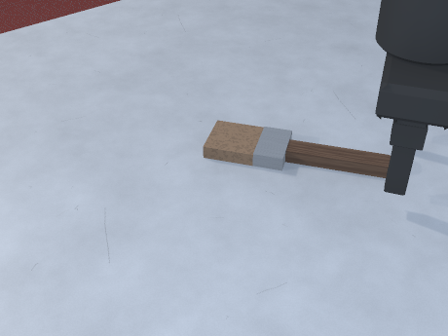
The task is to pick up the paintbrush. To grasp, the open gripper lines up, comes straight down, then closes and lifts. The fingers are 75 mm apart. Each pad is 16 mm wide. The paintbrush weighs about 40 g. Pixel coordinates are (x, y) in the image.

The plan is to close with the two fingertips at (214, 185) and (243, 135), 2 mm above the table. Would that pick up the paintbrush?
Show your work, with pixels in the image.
Way in: a finger hits the paintbrush at (235, 125).
Answer: No.
